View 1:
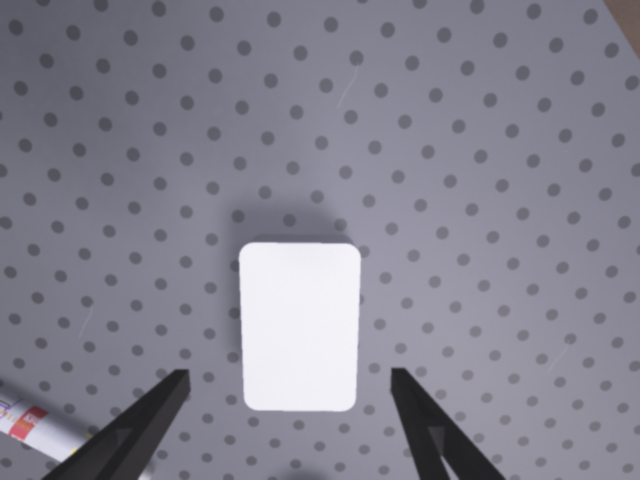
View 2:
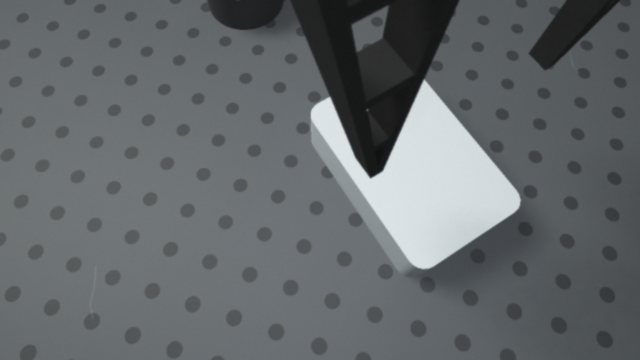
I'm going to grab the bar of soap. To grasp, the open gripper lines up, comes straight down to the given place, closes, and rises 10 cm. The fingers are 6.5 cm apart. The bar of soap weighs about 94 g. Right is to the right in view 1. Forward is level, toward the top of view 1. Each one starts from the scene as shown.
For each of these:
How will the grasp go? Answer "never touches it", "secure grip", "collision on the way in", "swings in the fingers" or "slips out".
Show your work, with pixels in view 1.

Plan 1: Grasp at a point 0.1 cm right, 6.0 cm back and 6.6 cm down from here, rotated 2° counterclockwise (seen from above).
Open fingertips: [246, 406] and [362, 401]
Their height above the table: 0.8 cm
Way in: clear.
Between the pads: nothing. They close 0.4 cm to the side of it.
Answer: never touches it

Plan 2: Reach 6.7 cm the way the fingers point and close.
Open fingertips: [240, 302] and [363, 302]
Their height above the table: 0.7 cm
Way in: clear.
The fingers overlap it by 1.8 cm from their tips.
Width at the pads: 5.5 cm
Once gripped, the pads press on it head-on.
Weight: about 94 g
Center of mass: [301, 319], 0.8 cm horizontally from the middle of where it's gripped
The pads can hold that.
Answer: secure grip

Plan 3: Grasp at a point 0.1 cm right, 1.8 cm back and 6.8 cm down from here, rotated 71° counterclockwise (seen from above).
Open fingertips: [286, 384] and [323, 278]
Their height above the table: 0.7 cm
Way in: a finger hits the bar of soap at [335, 283].
Answer: collision on the way in
